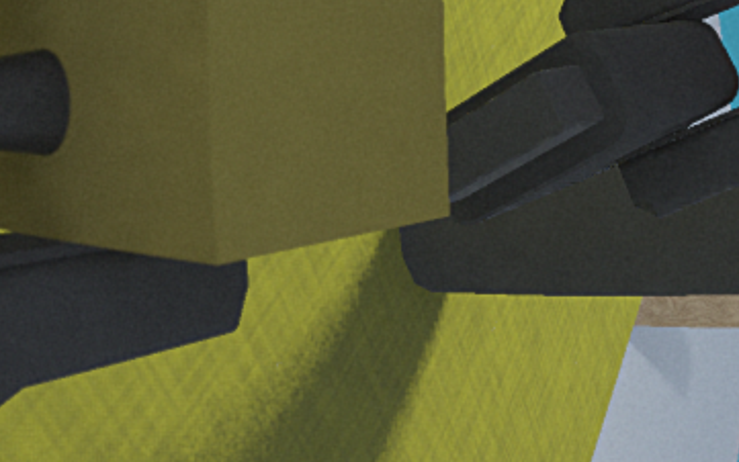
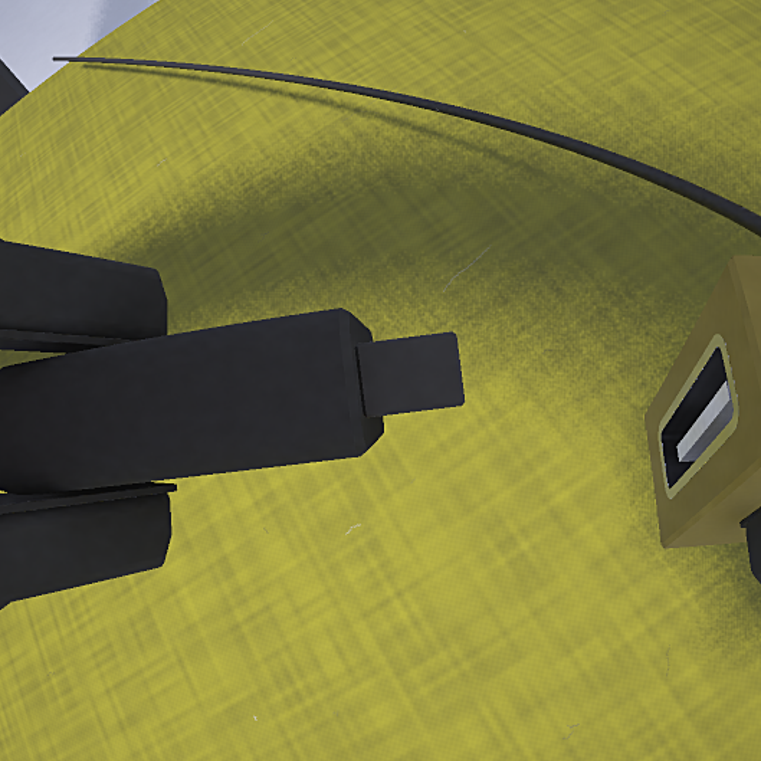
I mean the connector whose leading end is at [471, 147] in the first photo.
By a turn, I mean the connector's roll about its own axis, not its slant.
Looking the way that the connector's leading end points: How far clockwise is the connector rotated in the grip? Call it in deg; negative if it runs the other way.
2
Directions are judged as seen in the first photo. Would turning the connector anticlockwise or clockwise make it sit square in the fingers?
clockwise
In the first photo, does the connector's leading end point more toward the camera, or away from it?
toward
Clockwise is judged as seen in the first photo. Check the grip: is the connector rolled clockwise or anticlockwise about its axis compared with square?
anticlockwise
